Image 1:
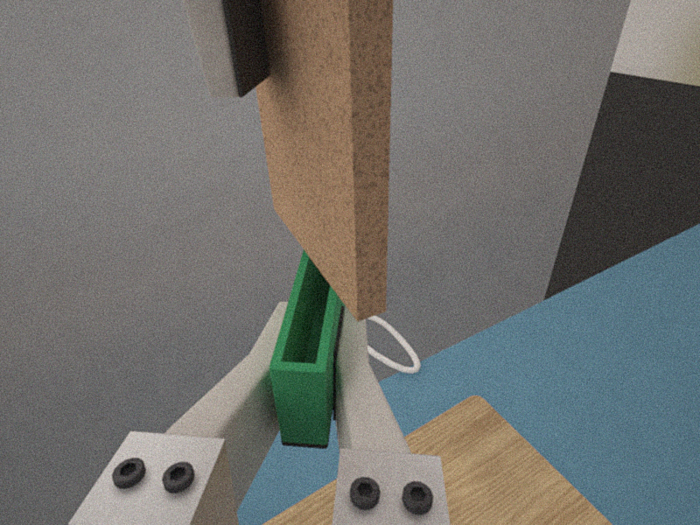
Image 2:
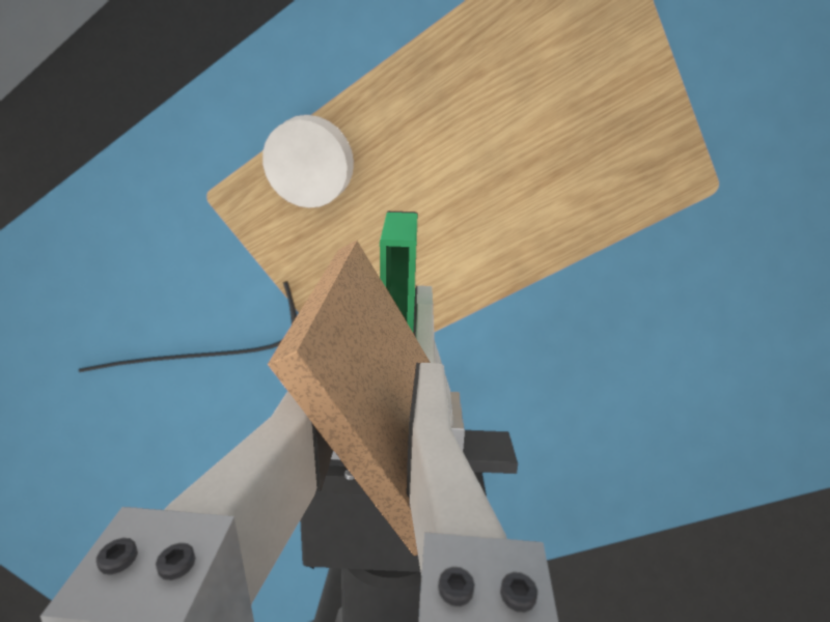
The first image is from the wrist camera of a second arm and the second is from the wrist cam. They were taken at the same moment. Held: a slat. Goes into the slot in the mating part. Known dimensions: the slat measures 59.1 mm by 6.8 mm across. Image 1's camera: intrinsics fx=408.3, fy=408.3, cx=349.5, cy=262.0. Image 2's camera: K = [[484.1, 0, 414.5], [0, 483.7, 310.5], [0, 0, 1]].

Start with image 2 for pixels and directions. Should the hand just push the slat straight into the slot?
No. Tilt the slat's rear end 2.9° right and 2.0° to the far side, pivoting on its leading end. Twist it 30.1° clockwise, as seen from its rear end. Move the slat 1 mm right and 5 mm to the far side. Then slide it straight in.

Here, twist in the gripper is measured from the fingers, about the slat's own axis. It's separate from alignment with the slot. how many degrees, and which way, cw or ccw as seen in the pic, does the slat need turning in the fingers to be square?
30.1° cw

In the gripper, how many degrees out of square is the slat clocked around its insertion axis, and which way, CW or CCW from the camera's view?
30.1° CCW

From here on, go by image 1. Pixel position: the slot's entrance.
[318, 272]

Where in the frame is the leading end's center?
[319, 251]

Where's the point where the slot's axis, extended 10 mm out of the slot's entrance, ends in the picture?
[317, 240]

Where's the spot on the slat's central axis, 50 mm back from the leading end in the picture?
[300, 36]

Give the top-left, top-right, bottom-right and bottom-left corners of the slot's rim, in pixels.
[320, 214], [342, 215], [316, 363], [280, 361]

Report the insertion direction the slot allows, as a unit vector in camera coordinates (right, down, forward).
[-0.01, 0.80, 0.60]

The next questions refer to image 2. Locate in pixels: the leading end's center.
[394, 321]

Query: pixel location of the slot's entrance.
[396, 328]

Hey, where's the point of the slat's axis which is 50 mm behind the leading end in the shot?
[372, 421]

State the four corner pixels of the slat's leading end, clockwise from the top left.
[338, 249], [357, 239], [444, 384], [426, 391]

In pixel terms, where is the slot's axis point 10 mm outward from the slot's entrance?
[394, 344]

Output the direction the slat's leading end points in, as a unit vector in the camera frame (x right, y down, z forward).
[0.07, -0.45, 0.89]

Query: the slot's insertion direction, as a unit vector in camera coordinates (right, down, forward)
[0.02, -0.49, 0.87]

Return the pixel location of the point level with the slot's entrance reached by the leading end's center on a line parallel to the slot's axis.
[395, 316]

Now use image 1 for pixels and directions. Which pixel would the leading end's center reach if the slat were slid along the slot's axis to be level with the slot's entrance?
[319, 261]
